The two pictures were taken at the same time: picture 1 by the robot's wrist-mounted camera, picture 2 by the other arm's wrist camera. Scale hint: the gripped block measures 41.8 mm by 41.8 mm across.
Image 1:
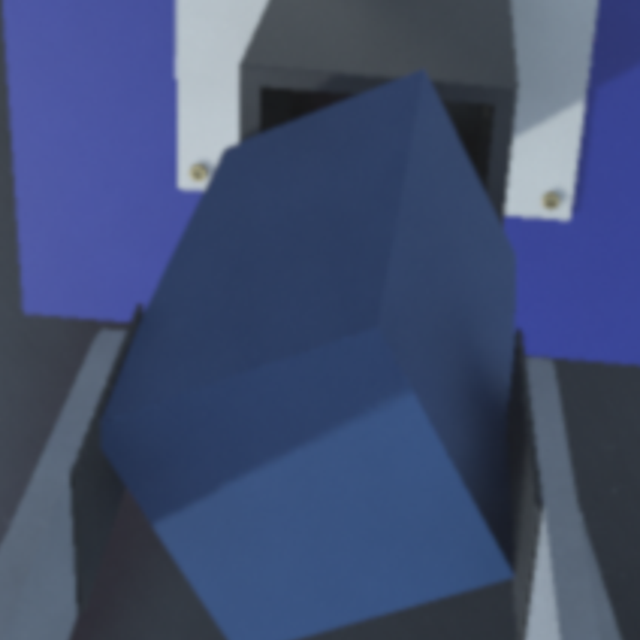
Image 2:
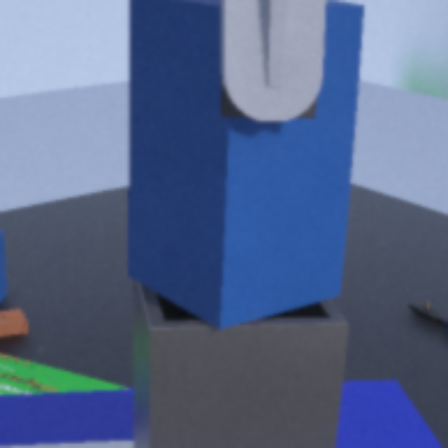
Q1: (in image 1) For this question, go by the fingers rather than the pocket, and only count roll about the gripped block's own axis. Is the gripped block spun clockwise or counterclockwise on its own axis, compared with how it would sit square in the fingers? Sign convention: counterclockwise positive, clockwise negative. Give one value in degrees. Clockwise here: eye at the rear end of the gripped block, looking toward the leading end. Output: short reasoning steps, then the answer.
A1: Across its leading end, its midline runs from (274, 237) to (471, 163)
Square in the fingers, that would run from (262, 190) to (480, 212)
So it's rolled about 29° counterclockwise
So: 29
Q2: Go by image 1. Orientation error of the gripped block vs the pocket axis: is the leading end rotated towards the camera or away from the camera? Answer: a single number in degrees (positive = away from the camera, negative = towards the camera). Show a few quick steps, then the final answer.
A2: If it were straight, the gripped block would be seen about 30° from end-on
It's seen about 30° from end-on
Its rear end leans 30 - 30 = 0°
So: 0
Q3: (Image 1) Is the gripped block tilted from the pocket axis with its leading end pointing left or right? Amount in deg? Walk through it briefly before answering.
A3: Leading end at (370, 201)
50 mm back along its center line: (334, 363)
If it were straight, that would be at (346, 363)
The difference has a component of 11.5 px left
At about 6.56 px/mm, that's 11.5 / 6.56 = 1.8 mm
Its rear end leans asin(1.8 / 50) = 2° that way, so its leading end points right
So: 2° right
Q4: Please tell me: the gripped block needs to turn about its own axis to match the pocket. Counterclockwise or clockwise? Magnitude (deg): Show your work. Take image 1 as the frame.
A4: Across its leading end, its midline runs from (274, 237) to (471, 163)
Matched to the pocket, that would run from (262, 190) to (480, 212)
So it's rolled about 29° counterclockwise
So: 29° clockwise
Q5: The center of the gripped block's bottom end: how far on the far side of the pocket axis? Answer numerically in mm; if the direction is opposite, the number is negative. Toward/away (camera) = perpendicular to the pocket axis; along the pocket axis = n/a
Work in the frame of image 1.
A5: -0.2
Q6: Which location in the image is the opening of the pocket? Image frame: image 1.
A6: (371, 199)
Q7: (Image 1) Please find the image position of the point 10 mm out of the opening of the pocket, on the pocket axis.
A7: (367, 226)
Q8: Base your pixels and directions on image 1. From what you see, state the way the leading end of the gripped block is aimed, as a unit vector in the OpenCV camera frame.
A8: [0.09, -0.37, 0.92]
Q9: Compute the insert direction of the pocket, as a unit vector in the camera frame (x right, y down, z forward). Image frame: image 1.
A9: [0.06, -0.37, 0.93]
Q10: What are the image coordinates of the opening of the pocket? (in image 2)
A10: (233, 288)
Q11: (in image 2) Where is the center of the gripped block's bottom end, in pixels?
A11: (233, 285)
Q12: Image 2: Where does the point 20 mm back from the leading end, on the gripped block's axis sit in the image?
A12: (236, 216)
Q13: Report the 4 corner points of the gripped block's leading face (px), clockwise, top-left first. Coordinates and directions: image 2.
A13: (128, 276), (243, 248), (339, 295), (220, 329)
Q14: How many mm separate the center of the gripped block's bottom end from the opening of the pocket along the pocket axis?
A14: 1.1 mm
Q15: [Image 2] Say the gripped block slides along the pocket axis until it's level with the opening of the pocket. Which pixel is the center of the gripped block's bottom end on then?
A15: (233, 288)
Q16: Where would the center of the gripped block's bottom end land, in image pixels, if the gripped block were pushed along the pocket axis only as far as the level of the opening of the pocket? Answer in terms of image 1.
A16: (371, 198)
